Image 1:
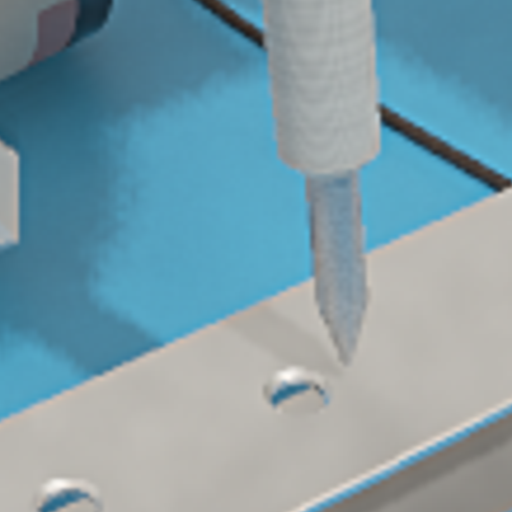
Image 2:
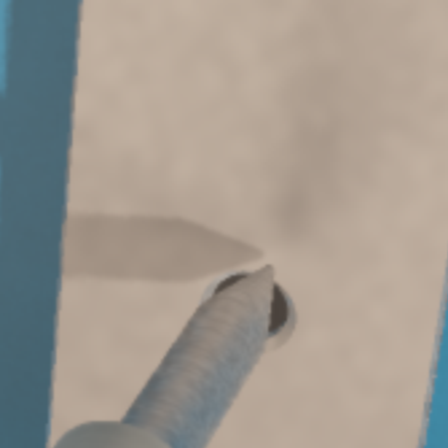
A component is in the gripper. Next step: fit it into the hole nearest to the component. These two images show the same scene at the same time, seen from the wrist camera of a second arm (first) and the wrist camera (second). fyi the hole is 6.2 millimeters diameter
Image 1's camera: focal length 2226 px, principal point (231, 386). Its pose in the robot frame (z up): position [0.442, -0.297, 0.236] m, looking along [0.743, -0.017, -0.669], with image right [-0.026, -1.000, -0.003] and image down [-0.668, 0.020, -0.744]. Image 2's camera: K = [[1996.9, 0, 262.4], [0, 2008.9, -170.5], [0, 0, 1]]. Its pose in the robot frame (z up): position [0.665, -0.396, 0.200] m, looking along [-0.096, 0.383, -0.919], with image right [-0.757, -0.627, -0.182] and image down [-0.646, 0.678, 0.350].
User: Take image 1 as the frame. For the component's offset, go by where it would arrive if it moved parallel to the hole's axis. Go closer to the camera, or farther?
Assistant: Closer.

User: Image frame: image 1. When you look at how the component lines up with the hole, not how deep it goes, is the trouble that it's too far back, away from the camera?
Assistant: Yes

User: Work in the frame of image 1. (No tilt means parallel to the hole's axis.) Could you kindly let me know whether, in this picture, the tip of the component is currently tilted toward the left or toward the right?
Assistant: The tip is tilted toward the right.

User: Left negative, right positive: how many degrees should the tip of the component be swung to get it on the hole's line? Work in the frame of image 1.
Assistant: -6°

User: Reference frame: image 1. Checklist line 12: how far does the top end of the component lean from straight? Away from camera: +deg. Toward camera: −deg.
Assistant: 7°

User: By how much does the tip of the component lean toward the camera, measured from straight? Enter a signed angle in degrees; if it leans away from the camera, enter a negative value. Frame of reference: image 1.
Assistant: 7°
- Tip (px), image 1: (347, 365)
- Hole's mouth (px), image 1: (297, 392)
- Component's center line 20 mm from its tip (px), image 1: (334, 211)
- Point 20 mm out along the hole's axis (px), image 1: (300, 252)
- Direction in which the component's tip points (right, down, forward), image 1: [0.10, 0.82, 0.56]
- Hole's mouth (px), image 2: (247, 313)
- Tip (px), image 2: (269, 269)
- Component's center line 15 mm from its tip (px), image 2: (197, 381)
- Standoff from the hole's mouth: 2.1 mm
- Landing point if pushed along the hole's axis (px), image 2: (274, 254)
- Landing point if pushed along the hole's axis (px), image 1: (347, 379)

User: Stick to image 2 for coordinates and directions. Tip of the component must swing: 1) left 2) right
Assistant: 1

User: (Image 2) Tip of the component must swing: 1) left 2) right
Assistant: 1
